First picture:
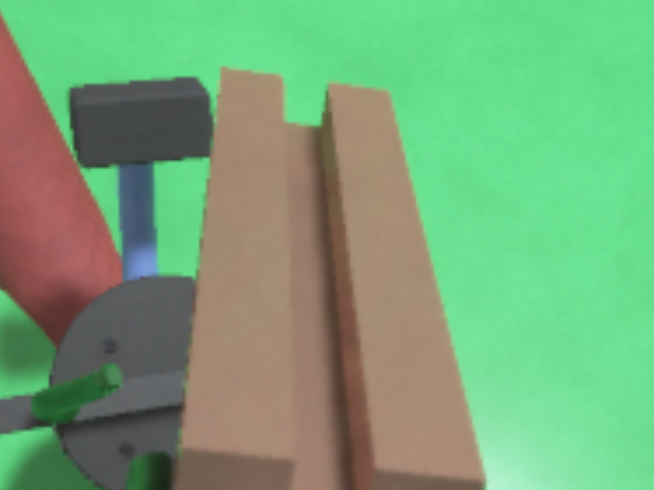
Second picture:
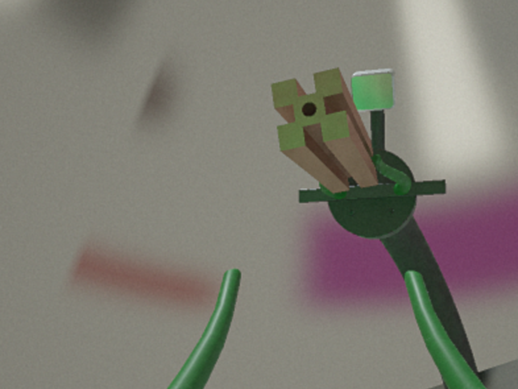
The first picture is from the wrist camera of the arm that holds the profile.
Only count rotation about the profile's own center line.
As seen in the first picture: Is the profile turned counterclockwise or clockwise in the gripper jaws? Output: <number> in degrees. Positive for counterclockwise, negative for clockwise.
-7
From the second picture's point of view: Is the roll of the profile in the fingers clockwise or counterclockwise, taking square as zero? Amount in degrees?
7° counterclockwise
